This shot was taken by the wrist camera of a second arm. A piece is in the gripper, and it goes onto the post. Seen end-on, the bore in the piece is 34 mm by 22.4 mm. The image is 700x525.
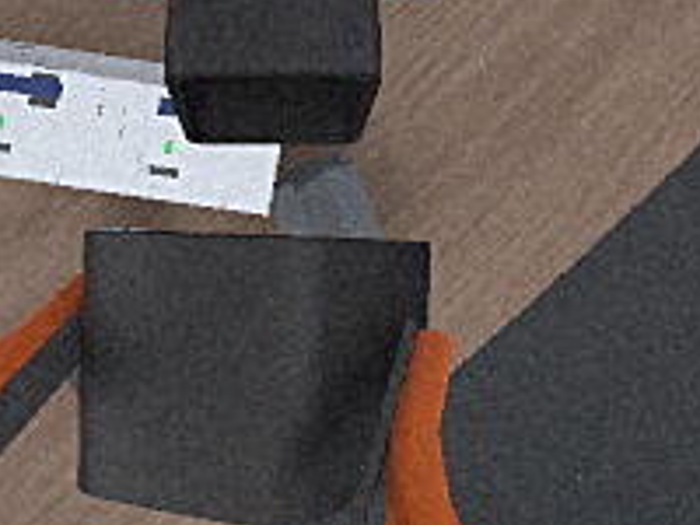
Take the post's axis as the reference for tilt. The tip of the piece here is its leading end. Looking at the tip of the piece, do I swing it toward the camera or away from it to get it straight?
Away

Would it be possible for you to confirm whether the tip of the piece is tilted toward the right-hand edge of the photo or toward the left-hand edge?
It is tilted toward the right-hand edge.

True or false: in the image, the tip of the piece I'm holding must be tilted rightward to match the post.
False
